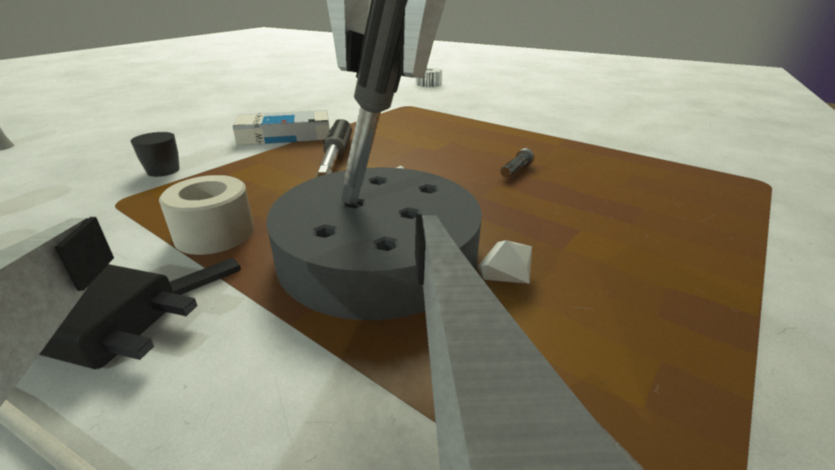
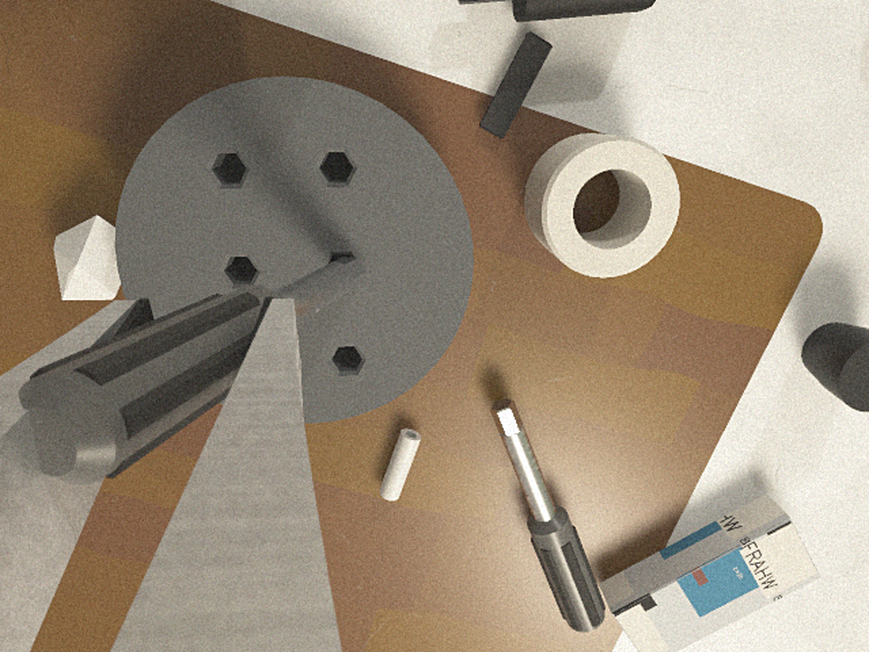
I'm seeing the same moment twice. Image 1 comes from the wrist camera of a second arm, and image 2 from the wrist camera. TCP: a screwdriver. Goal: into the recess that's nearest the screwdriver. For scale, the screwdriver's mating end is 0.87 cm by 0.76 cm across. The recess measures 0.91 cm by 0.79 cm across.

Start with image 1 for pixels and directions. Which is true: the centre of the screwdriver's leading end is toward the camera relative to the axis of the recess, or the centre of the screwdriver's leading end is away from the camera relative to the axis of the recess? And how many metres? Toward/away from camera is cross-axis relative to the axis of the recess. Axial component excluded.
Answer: 0.0014 m away

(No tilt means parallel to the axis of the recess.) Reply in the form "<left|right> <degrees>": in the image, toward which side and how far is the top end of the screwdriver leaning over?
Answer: right 15

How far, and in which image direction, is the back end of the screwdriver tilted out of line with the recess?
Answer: 15° to the right

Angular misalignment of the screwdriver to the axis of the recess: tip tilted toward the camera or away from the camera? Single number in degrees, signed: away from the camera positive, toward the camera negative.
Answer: 11

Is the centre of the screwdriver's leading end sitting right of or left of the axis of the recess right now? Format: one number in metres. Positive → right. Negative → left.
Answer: -0.0025

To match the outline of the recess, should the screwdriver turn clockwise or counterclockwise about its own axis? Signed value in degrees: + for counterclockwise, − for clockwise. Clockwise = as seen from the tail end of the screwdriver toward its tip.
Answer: 1
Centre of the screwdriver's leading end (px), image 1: (348, 199)
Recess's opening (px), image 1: (354, 203)
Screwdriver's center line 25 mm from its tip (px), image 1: (359, 154)
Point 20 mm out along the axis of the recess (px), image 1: (351, 163)
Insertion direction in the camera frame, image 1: [-0.01, 0.85, 0.52]
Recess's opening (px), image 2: (341, 269)
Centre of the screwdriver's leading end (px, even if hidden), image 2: (351, 270)
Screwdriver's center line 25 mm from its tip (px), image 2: (313, 291)
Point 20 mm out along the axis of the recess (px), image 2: (335, 288)
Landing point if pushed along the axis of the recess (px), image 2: (351, 269)
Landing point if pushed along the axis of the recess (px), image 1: (349, 202)
